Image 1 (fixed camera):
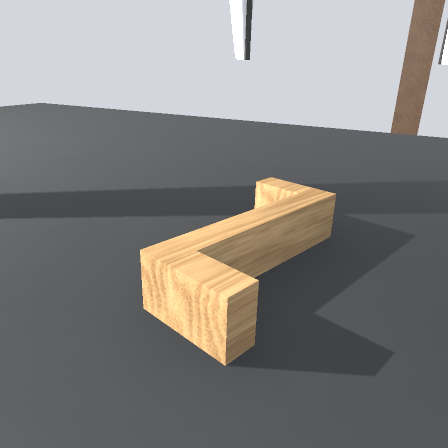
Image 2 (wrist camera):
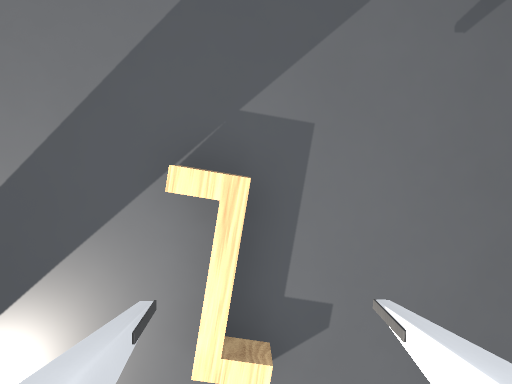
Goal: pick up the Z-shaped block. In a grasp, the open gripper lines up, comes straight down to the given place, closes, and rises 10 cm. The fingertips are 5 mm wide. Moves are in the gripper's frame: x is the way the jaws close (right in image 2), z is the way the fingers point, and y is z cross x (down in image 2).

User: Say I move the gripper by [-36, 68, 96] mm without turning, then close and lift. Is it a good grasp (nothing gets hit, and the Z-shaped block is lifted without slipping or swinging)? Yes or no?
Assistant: Yes

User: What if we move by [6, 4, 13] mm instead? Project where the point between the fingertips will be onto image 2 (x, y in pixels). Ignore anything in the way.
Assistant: [275, 301]

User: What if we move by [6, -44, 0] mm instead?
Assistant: [279, 208]
